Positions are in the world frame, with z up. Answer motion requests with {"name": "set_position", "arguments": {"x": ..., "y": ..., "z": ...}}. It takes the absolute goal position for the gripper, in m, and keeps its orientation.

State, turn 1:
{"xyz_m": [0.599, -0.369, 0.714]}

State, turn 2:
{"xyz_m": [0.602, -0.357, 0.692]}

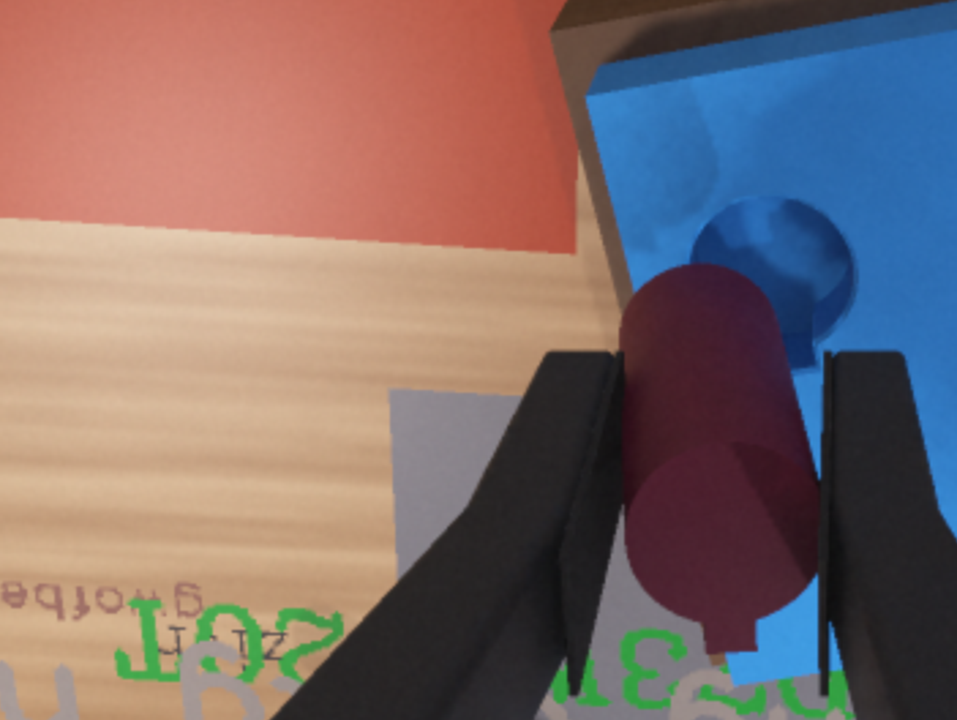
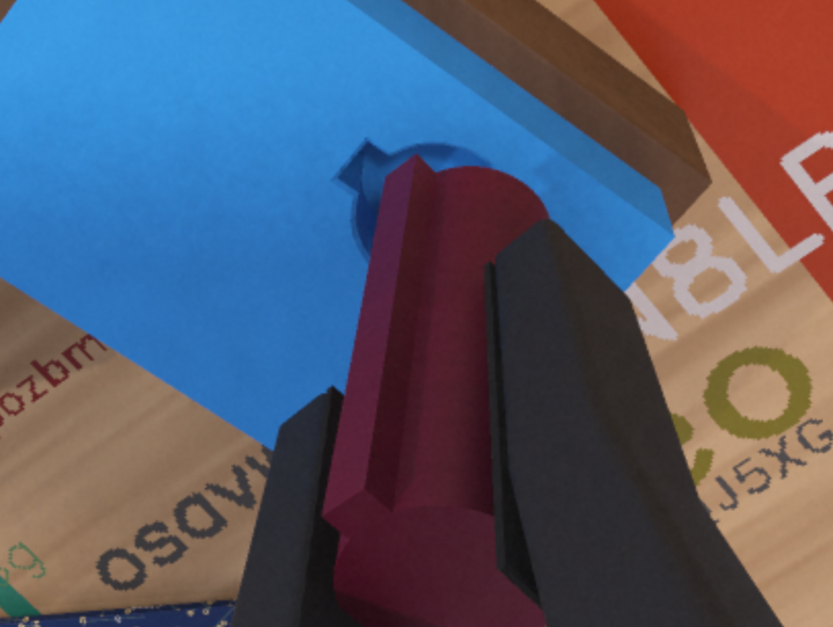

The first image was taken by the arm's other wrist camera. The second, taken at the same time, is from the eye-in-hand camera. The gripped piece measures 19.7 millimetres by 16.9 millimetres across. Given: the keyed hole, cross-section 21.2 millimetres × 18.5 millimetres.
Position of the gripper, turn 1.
[0.599, -0.369, 0.714]
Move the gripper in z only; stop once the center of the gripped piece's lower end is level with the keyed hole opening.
{"name": "set_position", "arguments": {"x": 0.602, "y": -0.357, "z": 0.678}}
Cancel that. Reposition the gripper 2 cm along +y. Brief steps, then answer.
Now at [0.602, -0.357, 0.692]
Move by [0.000, 0.020, 0.000]
x: 0.602 + 0.000 = 0.602
y: -0.357 + 0.020 = -0.337
z: 0.692 + 0.000 = 0.692
=> {"name": "set_position", "arguments": {"x": 0.602, "y": -0.337, "z": 0.692}}
